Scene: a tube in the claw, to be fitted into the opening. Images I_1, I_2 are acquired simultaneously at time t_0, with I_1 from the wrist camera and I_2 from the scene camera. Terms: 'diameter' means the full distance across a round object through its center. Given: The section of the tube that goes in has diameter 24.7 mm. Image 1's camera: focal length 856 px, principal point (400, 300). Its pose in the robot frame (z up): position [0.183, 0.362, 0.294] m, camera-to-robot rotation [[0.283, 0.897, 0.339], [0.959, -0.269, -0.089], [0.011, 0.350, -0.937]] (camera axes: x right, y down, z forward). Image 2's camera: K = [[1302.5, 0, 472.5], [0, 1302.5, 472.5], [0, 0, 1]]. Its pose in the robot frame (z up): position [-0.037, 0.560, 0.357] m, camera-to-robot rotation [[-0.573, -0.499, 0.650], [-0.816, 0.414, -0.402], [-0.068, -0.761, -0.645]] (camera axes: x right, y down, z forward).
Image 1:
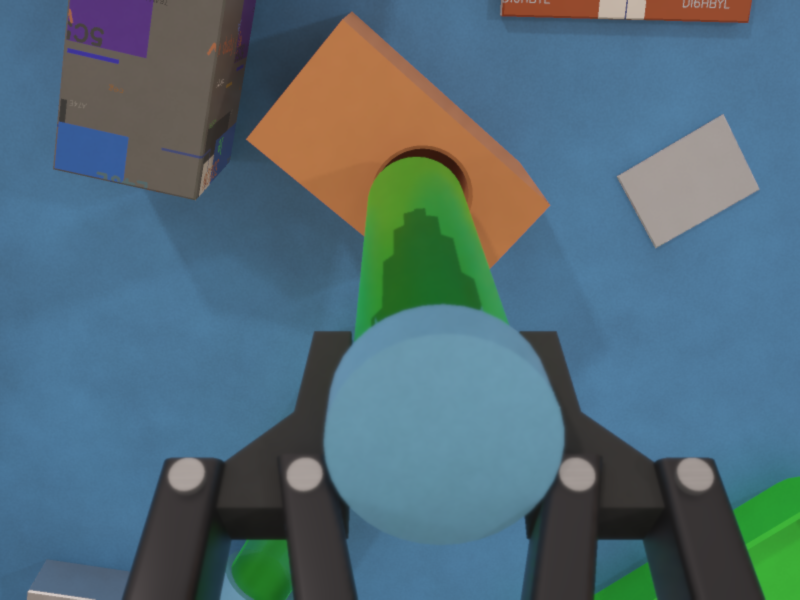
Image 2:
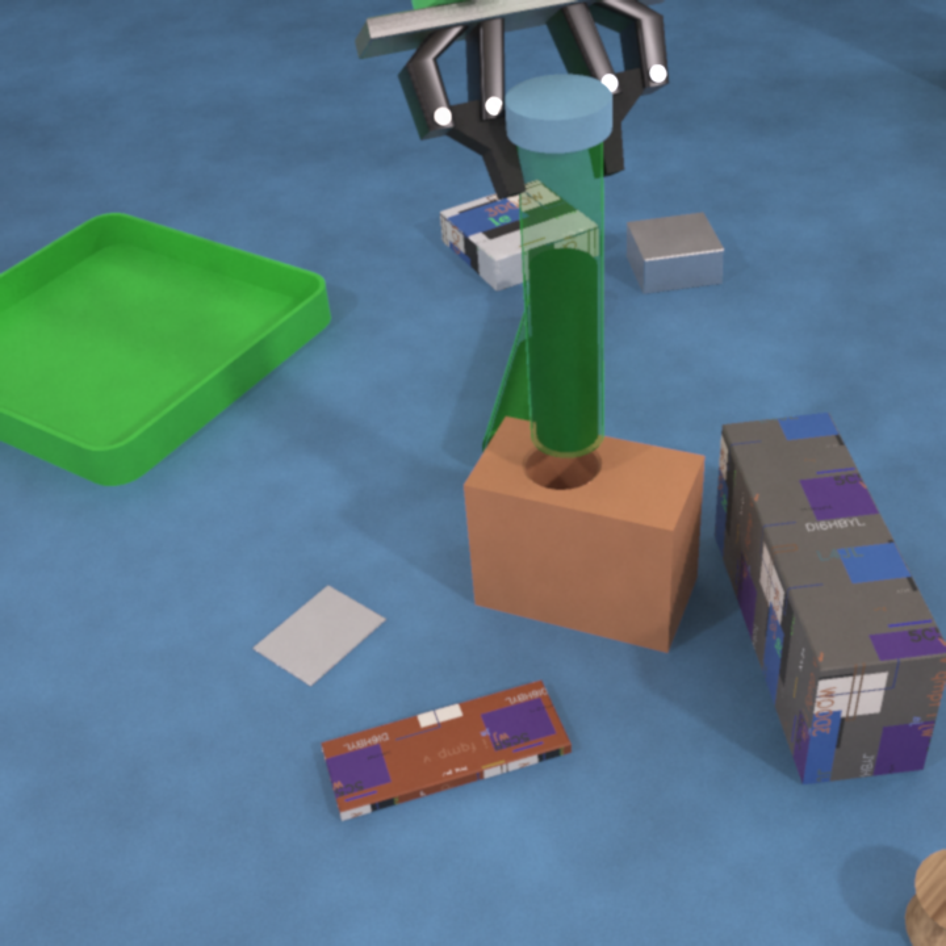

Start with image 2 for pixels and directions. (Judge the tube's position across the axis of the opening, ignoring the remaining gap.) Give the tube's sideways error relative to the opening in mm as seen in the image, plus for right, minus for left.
+2.1 mm
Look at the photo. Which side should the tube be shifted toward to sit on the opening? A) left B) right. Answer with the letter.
A
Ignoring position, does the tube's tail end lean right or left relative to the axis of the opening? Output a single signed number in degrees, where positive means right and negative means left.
0
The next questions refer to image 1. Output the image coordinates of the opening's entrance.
(421, 196)
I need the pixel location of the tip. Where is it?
(415, 204)
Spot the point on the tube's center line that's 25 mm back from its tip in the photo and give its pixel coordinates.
(419, 231)
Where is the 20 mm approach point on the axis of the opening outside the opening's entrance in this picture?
(424, 215)
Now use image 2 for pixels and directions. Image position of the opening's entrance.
(562, 463)
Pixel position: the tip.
(567, 436)
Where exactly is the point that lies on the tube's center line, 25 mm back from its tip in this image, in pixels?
(565, 376)
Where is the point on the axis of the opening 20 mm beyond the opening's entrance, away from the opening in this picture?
(560, 417)
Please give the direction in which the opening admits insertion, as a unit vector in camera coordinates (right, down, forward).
[0.07, 0.76, 0.65]
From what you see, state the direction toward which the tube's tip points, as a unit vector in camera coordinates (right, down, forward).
[0.07, 0.76, 0.65]
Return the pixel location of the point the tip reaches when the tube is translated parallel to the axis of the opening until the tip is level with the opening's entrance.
(568, 463)
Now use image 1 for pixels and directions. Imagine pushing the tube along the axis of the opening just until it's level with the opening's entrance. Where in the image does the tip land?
(414, 193)
